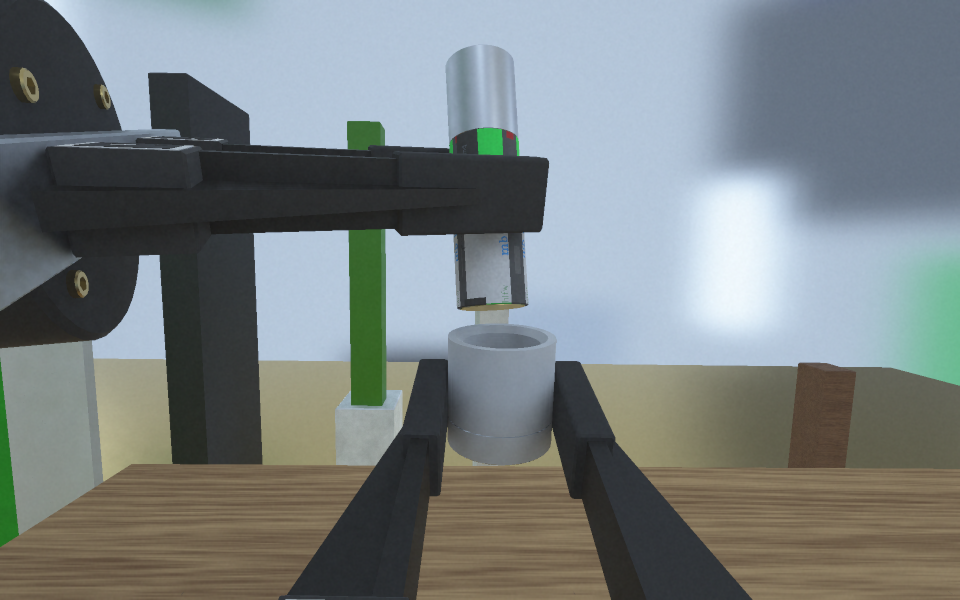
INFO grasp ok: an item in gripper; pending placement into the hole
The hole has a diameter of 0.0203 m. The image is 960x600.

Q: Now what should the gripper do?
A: Tilt the item's back end 5 degrees to the right and 16 degrees nearer to the camera, pivoting on its leading end. Shift the item 2.5 mm to the right and 0.9 mm further from the camera. Then push it straight in.
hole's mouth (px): (501, 335)
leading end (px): (492, 308)
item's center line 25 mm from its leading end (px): (487, 212)
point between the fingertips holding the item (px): (509, 186)
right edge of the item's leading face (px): (528, 306)
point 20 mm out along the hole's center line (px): (503, 258)
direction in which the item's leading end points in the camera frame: [0.05, 1.00, -0.08]
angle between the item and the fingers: 94 degrees
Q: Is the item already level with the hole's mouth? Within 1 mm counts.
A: no
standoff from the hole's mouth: 7.4 mm
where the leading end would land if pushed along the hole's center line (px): (492, 336)
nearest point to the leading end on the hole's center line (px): (502, 307)
